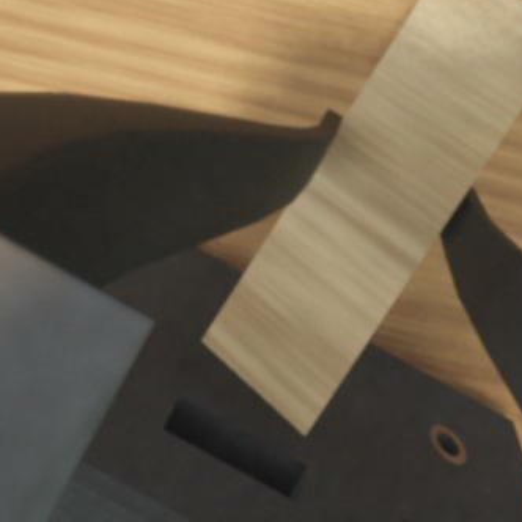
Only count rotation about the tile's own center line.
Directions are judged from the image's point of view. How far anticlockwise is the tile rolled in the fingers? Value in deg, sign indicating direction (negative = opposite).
-15
